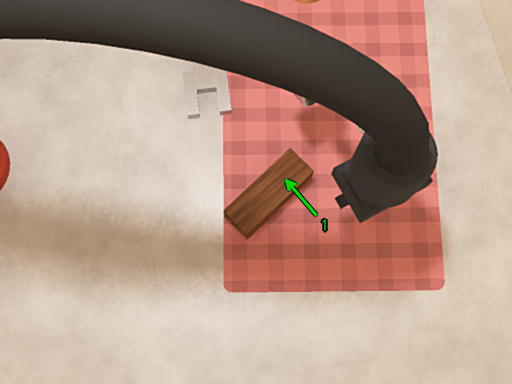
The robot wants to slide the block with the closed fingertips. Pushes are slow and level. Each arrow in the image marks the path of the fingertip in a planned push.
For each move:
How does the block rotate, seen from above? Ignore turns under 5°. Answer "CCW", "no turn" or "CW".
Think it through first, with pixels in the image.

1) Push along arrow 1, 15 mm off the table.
Center of mass: (268, 194)
Path: (315, 214) to (286, 180)
Looking along the push, its line passes 25 mm right of the center of mass.
Pushing on the right turns it counterclockwise.
Answer: CCW
